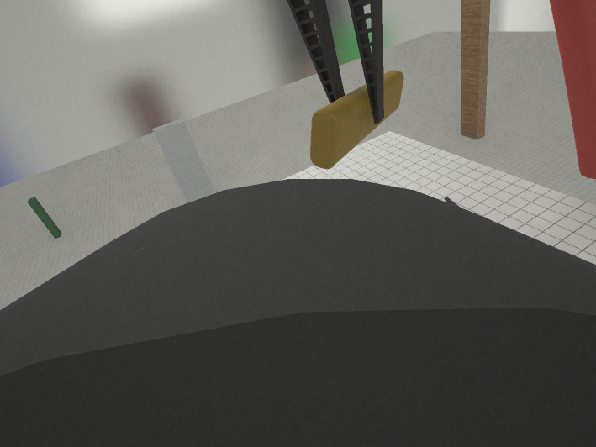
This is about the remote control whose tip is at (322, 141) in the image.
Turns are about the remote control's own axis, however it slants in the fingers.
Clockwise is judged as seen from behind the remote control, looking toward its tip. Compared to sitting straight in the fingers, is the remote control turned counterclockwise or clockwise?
Counterclockwise

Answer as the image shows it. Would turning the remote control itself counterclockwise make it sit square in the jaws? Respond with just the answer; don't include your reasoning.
Yes

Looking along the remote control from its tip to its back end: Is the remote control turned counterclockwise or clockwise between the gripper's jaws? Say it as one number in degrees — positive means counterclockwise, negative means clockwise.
-20

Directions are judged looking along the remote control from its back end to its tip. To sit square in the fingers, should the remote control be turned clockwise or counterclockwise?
Clockwise
